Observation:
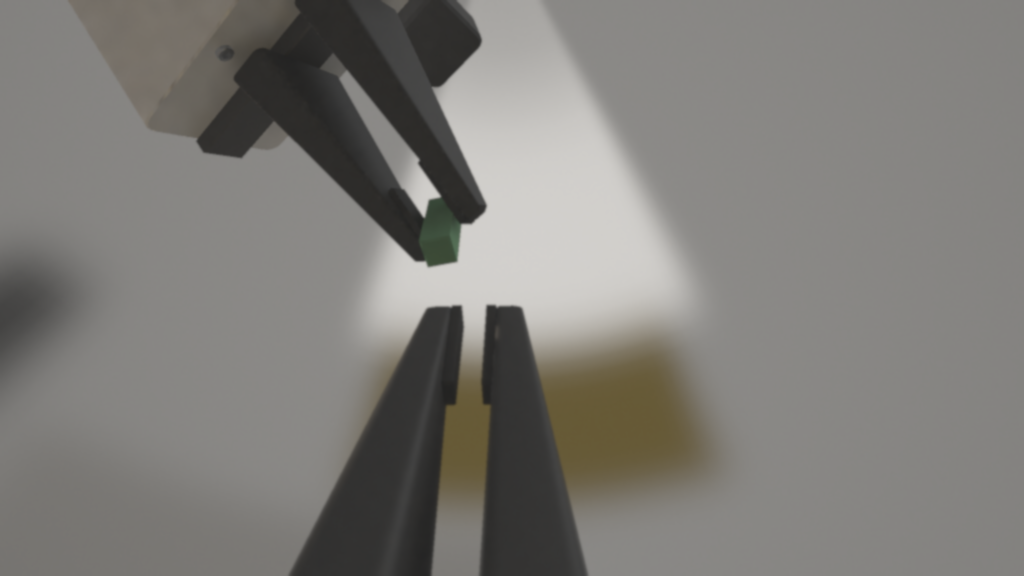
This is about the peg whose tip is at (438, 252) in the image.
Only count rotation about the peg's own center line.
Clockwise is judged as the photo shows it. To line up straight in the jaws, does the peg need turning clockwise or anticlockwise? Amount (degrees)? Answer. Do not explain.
Anticlockwise, 31.6°

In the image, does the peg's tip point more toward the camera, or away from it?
Toward

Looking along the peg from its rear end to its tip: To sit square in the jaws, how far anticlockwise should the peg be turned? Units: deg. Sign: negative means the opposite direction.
-31.6

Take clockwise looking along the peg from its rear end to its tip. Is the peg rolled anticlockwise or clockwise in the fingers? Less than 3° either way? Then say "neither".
Anticlockwise
